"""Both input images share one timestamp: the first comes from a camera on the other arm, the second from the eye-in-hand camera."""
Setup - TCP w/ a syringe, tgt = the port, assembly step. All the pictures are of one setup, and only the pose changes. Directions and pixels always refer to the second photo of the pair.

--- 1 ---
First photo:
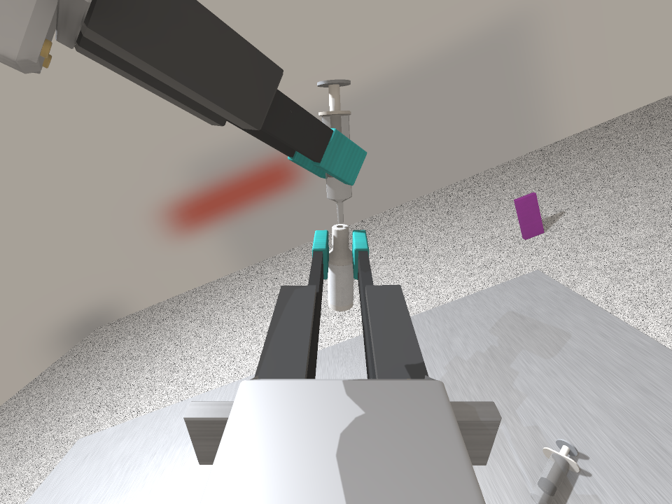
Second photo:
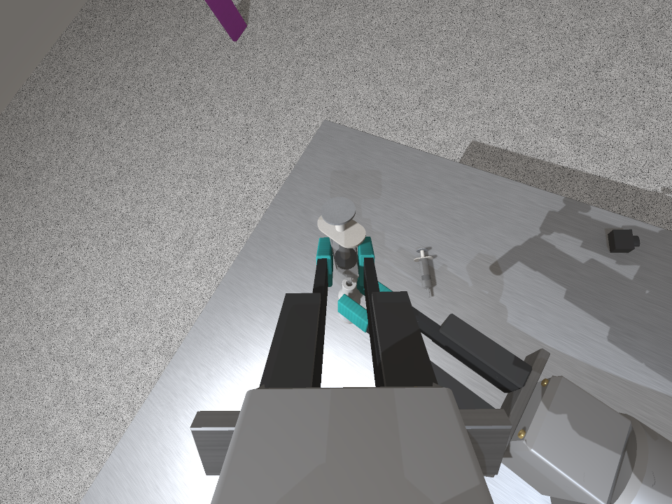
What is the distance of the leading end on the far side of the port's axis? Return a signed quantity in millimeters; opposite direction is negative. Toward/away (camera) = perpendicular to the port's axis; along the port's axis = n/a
0
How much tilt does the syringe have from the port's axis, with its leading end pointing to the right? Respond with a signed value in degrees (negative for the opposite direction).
4
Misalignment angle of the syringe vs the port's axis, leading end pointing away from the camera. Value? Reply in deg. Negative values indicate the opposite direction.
0

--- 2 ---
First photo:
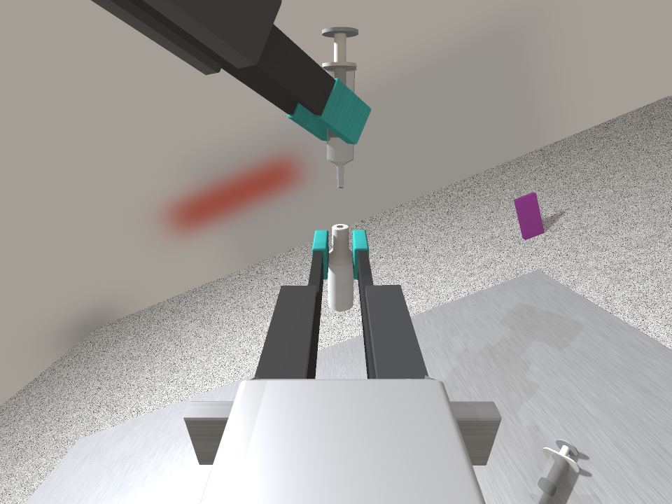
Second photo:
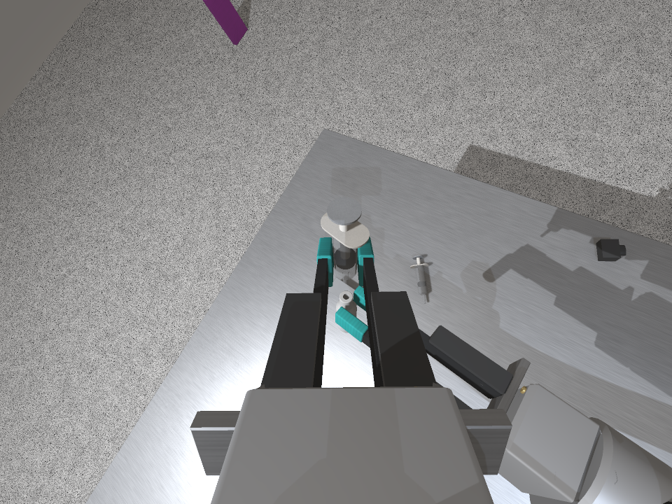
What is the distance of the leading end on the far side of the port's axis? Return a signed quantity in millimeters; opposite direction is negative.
0
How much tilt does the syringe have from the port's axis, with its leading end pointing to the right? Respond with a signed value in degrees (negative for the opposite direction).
0
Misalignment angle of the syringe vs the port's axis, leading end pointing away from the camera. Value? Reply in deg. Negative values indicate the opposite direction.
0
